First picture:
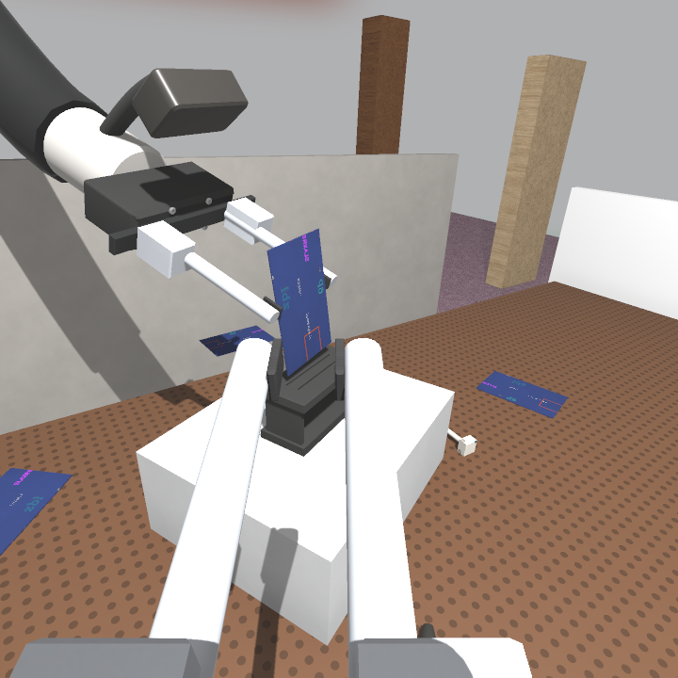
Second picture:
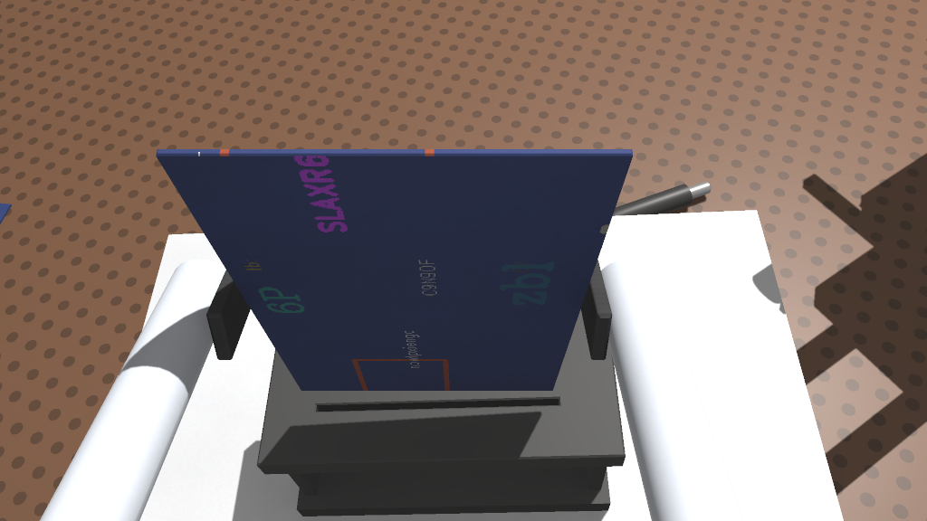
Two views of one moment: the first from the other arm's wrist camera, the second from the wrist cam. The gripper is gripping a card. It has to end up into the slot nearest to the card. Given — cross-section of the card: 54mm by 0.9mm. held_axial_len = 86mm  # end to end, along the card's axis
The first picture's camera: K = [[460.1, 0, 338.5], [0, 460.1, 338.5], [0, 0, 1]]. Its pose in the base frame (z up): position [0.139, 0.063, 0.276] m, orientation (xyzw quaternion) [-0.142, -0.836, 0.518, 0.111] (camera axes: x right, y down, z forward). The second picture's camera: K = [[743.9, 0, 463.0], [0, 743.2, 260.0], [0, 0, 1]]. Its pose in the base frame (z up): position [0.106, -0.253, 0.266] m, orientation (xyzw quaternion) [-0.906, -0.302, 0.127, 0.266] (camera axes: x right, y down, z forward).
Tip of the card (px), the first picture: [310, 358]
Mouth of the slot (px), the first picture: [309, 368]
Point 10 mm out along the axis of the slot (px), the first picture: [309, 356]
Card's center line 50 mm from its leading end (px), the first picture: [301, 292]
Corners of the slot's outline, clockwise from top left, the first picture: [286, 383], [328, 353], [330, 354], [287, 384]
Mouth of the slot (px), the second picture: [436, 404]
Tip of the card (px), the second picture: [427, 389]
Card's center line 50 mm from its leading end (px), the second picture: [413, 288]
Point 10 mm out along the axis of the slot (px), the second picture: [431, 385]
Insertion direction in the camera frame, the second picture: [0.07, 0.56, 0.83]
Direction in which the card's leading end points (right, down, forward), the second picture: [0.00, 0.47, 0.88]
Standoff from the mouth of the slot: 8 mm
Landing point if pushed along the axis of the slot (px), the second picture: [431, 403]
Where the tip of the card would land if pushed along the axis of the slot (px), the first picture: [310, 367]
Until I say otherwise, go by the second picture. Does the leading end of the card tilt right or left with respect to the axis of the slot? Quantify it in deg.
Left, 2.2°
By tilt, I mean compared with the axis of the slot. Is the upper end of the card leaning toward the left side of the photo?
No
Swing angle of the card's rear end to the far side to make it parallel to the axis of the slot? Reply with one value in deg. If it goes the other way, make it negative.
7.2
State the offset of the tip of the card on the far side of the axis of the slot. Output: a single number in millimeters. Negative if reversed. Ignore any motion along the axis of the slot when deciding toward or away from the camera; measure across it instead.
1
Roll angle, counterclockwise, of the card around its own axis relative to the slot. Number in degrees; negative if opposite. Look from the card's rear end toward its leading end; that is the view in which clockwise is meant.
-0.2
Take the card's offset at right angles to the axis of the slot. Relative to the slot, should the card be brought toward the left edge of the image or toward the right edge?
It should be brought toward the right edge.
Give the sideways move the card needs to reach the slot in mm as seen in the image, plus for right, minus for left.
+1 mm
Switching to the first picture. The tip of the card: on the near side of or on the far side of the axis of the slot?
Far side
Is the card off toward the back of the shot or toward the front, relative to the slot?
Toward the back
